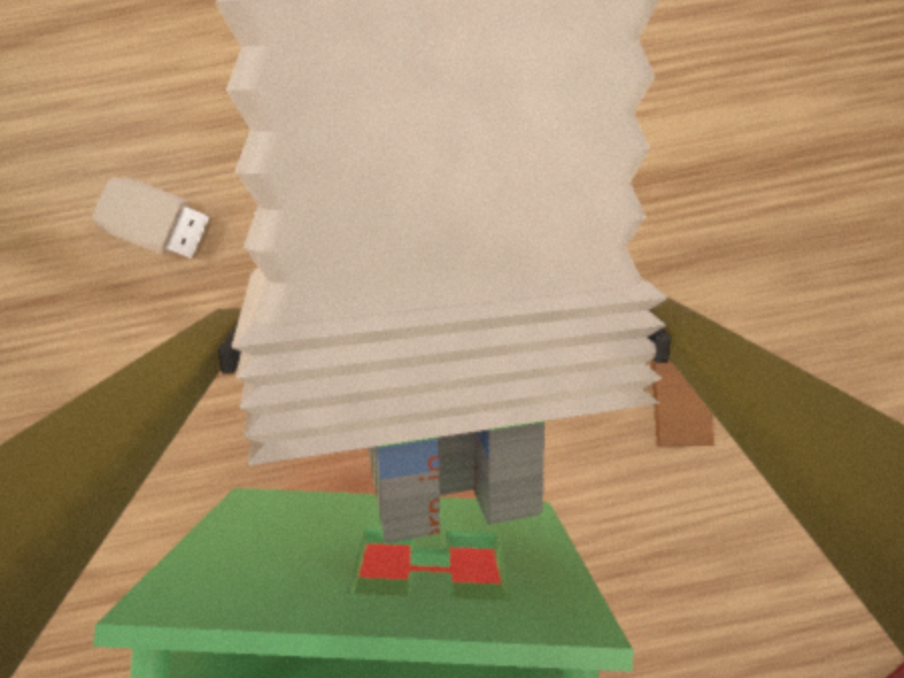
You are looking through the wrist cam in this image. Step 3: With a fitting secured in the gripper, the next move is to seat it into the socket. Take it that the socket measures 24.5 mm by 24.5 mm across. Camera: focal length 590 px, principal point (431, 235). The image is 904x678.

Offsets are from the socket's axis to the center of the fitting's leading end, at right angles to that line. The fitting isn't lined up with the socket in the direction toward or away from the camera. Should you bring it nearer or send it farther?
Farther
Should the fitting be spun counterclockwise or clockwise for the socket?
Clockwise
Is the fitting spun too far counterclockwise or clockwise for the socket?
Counterclockwise
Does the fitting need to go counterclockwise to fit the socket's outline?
No
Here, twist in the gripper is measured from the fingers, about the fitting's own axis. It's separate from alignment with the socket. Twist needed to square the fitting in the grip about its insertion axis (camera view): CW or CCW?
CW
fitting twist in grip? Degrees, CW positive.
-12.1°
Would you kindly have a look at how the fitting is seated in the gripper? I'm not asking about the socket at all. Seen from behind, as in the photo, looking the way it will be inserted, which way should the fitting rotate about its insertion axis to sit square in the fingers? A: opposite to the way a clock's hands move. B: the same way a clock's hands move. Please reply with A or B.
B
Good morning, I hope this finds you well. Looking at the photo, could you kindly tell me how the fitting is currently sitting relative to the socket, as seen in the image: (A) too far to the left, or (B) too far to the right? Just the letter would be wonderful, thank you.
B
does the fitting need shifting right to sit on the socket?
no
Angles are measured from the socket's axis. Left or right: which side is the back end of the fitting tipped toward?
Left
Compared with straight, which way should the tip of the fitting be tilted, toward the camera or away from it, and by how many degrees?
Toward the camera, 20.8°
